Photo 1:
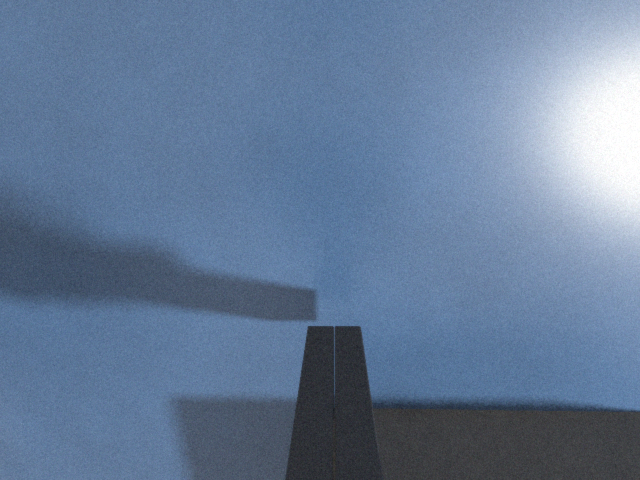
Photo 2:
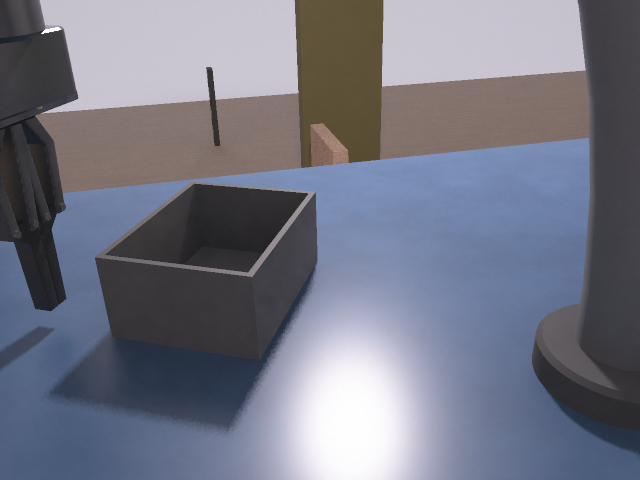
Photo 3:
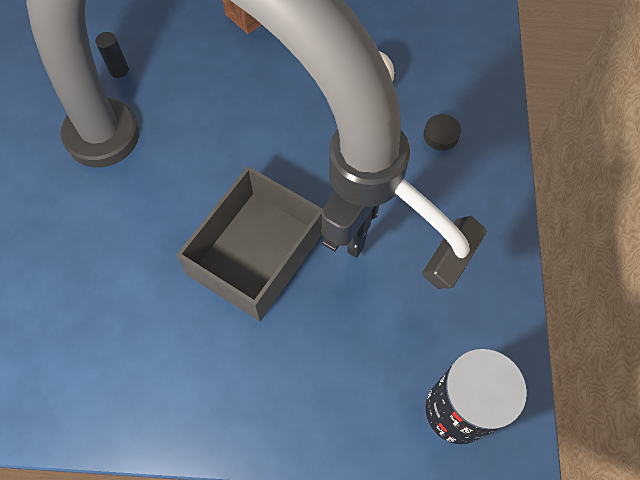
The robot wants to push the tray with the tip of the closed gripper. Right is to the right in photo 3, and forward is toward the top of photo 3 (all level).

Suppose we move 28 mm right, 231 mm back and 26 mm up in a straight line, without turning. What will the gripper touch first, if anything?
Nothing
